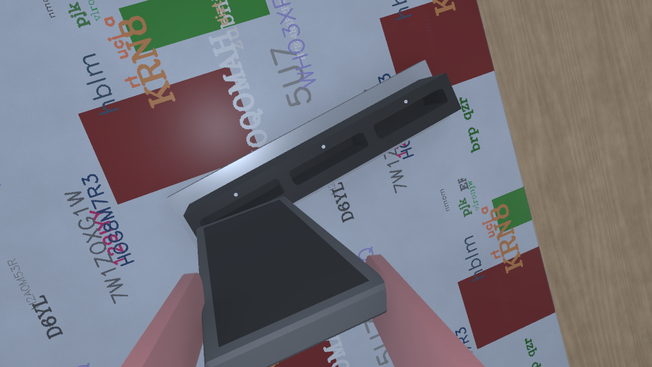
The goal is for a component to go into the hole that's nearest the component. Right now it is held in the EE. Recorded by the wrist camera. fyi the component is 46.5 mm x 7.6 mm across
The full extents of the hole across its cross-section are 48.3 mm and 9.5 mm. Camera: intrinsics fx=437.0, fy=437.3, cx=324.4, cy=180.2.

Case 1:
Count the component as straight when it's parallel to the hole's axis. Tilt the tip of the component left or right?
Right

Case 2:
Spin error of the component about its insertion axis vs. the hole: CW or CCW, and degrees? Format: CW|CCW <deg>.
CW 10

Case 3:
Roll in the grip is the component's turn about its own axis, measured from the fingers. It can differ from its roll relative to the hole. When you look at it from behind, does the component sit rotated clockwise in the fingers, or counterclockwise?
counterclockwise

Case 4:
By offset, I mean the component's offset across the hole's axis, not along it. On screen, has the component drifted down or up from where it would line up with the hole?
Down

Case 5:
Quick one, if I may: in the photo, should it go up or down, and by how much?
Up, 3 mm
